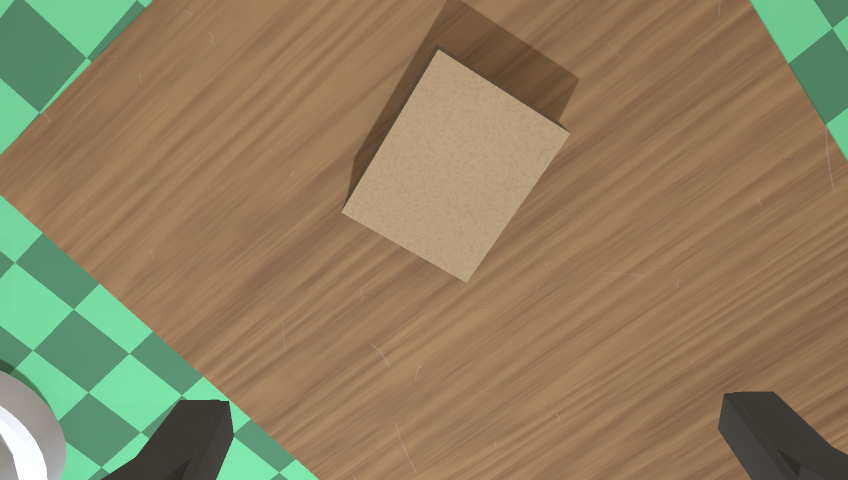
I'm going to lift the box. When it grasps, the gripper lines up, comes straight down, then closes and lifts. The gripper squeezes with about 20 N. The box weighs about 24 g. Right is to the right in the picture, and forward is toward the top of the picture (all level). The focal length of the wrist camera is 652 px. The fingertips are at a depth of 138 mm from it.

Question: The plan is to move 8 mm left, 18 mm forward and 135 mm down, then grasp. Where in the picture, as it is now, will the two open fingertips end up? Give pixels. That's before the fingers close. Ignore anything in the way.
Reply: [299, 167] and [560, 163]

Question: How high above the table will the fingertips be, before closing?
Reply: 12 mm

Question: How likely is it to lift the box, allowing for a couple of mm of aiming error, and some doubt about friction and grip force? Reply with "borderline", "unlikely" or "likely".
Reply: likely
